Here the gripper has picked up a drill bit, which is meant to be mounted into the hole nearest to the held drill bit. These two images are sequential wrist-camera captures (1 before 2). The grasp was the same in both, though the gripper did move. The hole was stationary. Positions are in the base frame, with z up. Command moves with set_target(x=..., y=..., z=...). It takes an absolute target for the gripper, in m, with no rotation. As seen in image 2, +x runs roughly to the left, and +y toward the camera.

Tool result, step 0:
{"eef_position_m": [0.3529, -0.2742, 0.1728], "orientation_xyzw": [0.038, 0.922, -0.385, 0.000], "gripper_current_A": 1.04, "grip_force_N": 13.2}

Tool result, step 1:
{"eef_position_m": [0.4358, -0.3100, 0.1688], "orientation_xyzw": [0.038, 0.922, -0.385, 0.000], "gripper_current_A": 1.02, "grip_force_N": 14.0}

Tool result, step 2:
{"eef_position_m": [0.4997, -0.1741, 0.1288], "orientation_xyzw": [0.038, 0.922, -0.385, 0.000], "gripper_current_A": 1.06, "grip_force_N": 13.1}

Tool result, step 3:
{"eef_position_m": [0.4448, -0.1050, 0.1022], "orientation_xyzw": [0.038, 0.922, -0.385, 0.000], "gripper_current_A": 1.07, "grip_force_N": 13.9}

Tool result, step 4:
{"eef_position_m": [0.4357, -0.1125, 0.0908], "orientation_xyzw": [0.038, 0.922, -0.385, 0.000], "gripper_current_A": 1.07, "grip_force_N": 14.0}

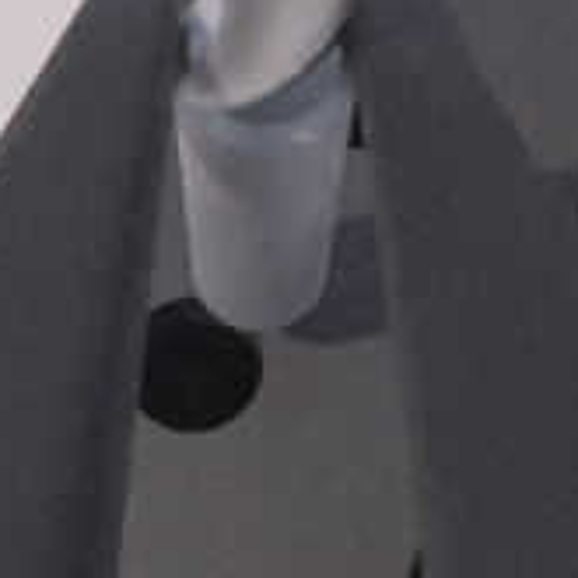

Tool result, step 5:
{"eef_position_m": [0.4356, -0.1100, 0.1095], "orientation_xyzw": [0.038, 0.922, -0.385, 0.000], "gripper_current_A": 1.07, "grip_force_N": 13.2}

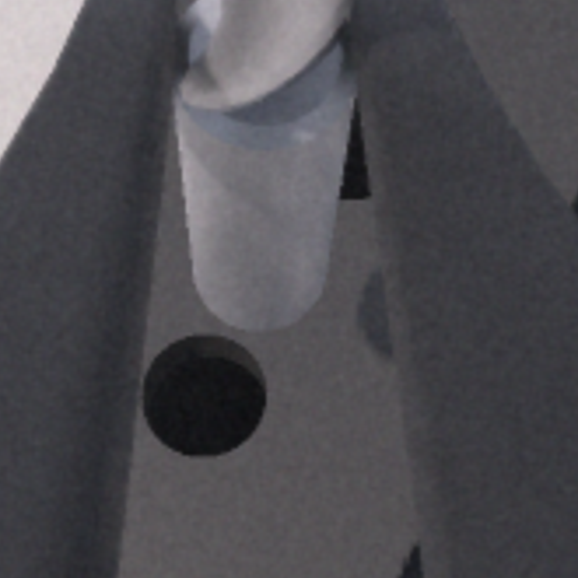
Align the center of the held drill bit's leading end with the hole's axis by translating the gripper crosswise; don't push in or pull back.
set_target(x=0.4420, y=-0.1083, z=0.1095)
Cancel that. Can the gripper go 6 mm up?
set_target(x=0.4356, y=-0.1100, z=0.1155)
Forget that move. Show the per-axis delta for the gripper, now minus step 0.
[0.0827, 0.1642, -0.0633]
